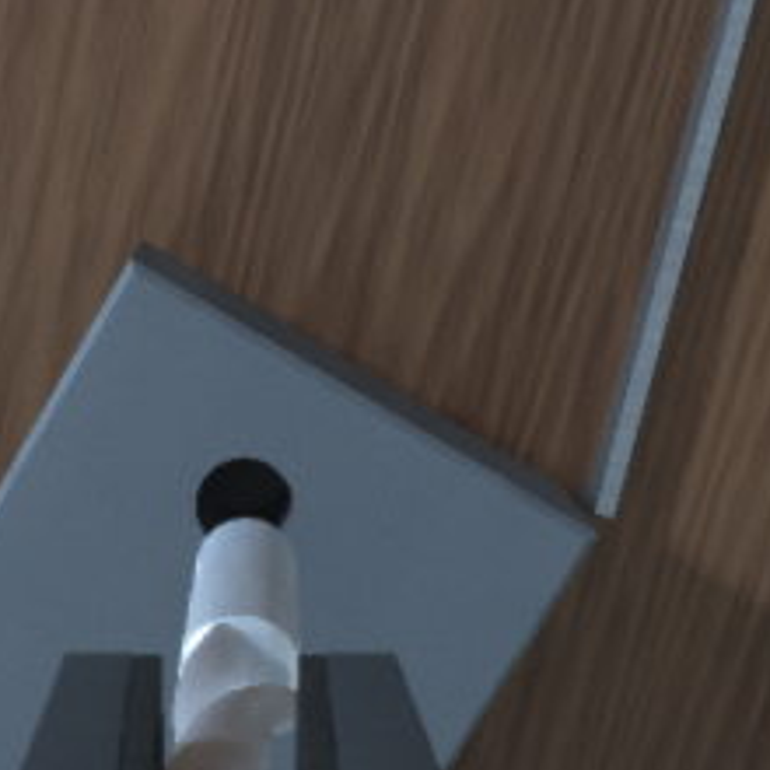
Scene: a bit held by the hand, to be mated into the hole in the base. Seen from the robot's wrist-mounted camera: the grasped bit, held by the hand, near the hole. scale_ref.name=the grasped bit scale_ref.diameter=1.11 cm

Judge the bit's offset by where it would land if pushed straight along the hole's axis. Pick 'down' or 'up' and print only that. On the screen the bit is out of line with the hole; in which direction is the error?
down
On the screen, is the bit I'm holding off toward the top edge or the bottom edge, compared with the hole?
bottom
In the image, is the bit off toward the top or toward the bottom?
Bottom
